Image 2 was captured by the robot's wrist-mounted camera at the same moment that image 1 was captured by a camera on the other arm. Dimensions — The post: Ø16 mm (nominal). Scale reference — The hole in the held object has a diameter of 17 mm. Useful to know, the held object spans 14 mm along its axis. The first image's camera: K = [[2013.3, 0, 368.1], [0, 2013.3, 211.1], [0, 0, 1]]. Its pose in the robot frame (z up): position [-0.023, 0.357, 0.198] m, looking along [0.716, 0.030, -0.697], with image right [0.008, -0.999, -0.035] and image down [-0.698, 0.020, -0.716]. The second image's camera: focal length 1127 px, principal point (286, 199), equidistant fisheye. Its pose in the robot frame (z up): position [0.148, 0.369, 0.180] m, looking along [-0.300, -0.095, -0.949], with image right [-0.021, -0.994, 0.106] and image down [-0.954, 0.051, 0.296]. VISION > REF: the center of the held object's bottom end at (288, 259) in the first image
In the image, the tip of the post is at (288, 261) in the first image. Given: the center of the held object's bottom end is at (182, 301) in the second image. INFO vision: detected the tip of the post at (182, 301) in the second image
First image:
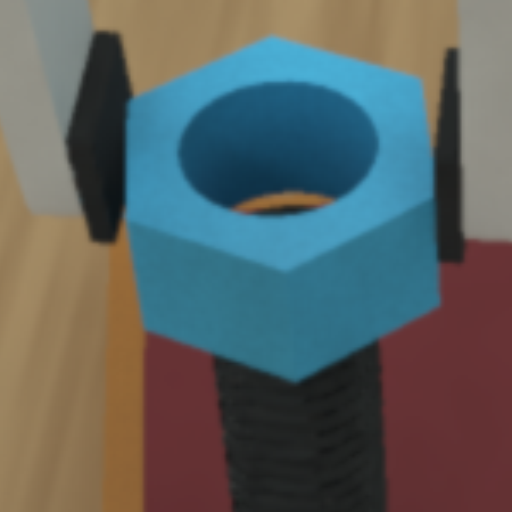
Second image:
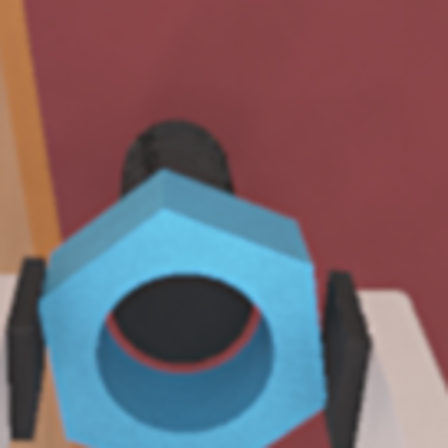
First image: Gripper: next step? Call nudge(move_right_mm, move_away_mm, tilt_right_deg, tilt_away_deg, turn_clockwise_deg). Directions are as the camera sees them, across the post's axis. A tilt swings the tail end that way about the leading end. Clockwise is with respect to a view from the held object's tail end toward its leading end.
nudge(0.0, -0.1, 0, 0, 0)
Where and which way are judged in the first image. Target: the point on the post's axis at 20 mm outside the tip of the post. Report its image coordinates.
(272, 91)
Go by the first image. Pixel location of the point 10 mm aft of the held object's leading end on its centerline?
(281, 177)
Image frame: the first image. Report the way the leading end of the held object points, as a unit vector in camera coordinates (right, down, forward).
[0.03, 0.72, 0.70]
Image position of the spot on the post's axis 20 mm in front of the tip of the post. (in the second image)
(187, 386)
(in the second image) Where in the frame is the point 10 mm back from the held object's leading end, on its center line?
(184, 340)
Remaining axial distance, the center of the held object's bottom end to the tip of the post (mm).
0 mm
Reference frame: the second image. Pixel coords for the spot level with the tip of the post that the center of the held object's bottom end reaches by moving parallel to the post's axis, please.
(182, 300)
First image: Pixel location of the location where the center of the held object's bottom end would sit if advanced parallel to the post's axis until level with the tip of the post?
(288, 260)
